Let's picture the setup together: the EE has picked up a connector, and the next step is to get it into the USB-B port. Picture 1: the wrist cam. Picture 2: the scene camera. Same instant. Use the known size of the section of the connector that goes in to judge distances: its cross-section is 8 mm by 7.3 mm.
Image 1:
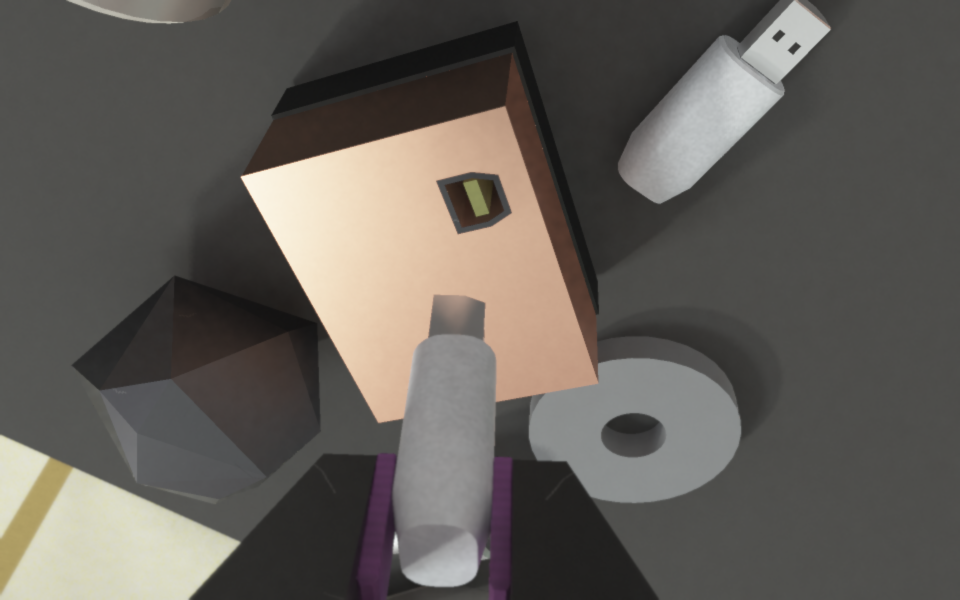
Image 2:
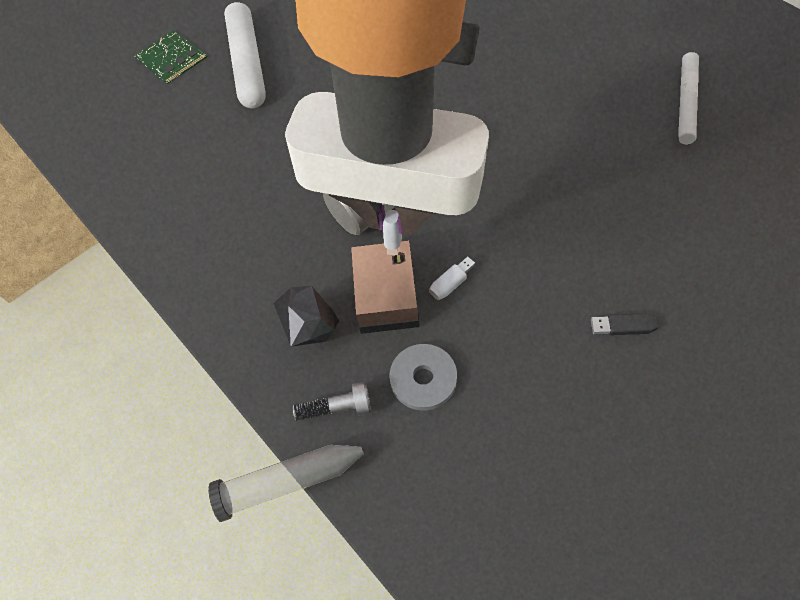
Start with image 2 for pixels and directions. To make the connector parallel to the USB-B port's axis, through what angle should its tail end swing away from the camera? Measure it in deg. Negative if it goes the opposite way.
0
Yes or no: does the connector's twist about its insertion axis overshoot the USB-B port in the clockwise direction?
Yes
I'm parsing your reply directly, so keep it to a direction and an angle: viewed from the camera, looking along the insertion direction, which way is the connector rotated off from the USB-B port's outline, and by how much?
clockwise 19°
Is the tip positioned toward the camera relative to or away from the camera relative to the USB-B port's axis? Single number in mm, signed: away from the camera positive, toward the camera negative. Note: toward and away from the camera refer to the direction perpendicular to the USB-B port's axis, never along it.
-6.2
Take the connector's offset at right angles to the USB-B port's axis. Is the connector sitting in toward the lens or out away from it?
in
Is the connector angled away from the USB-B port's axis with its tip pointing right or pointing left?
Left
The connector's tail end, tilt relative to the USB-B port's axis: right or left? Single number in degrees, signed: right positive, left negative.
3
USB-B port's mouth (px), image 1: (475, 201)
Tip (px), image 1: (459, 316)
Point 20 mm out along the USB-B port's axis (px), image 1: (463, 278)
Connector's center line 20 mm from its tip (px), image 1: (451, 416)
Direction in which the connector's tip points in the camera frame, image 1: [0.04, -0.61, 0.79]
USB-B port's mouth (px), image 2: (398, 257)
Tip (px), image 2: (393, 250)
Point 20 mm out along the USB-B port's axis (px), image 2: (396, 243)
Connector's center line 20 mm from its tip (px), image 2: (392, 234)
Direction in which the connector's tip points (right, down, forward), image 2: [0.02, 0.47, 0.88]
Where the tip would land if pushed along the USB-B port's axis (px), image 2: (395, 265)
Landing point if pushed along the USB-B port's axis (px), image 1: (472, 236)
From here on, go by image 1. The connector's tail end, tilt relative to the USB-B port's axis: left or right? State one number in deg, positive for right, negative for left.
2
